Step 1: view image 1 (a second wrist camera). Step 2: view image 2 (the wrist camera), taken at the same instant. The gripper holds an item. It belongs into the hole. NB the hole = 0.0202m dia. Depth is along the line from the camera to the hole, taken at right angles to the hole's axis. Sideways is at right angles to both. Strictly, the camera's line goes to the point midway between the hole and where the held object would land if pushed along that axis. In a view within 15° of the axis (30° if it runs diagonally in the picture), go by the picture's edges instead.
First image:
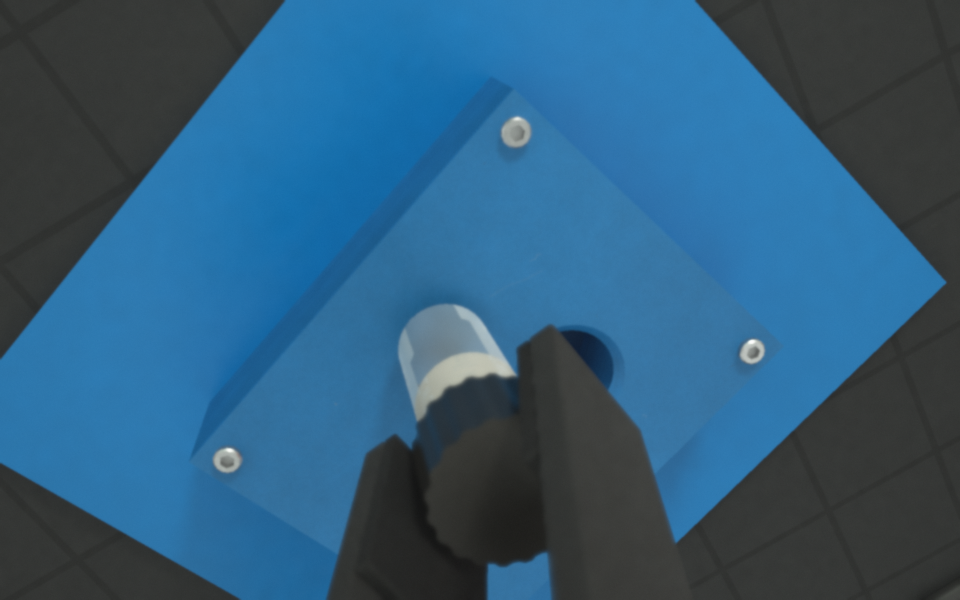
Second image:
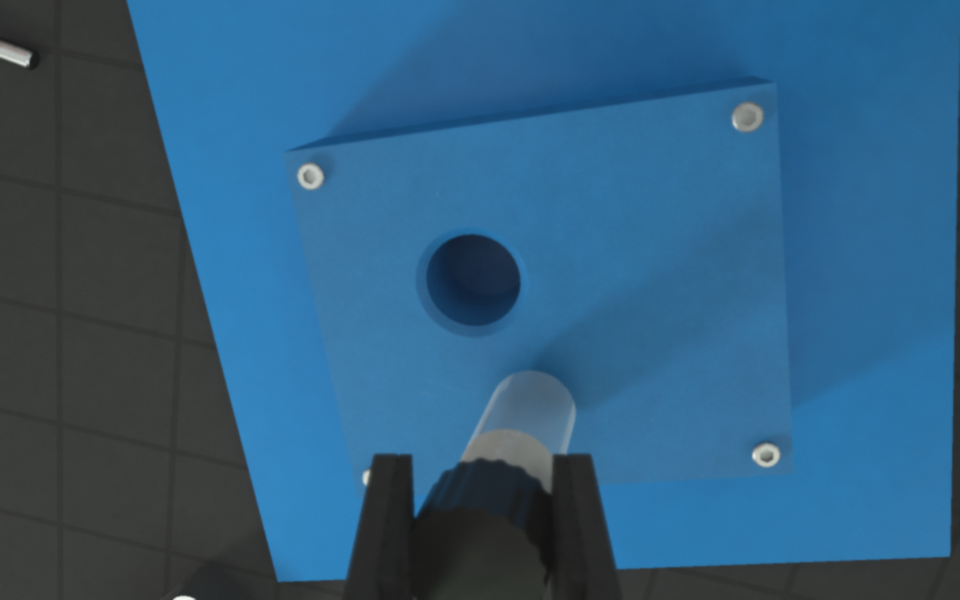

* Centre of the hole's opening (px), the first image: [569, 378]
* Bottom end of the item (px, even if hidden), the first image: [443, 346]
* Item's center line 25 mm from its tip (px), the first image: [466, 397]
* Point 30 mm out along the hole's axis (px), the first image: [611, 450]
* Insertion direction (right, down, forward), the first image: [-0.15, -0.35, 0.93]
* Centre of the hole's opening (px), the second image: [471, 283]
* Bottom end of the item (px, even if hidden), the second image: [533, 407]
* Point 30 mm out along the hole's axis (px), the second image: [444, 331]
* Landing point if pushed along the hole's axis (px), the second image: [535, 398]
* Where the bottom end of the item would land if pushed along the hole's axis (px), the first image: [441, 337]

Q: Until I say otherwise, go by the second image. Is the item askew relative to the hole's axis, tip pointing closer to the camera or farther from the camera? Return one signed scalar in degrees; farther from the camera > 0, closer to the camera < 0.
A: -2

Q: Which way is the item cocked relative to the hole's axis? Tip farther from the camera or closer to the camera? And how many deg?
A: 2° closer

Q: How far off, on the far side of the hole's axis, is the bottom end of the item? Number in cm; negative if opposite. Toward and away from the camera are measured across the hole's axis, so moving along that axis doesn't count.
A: 1.98

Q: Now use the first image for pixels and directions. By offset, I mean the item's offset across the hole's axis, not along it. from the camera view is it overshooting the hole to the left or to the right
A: to the left
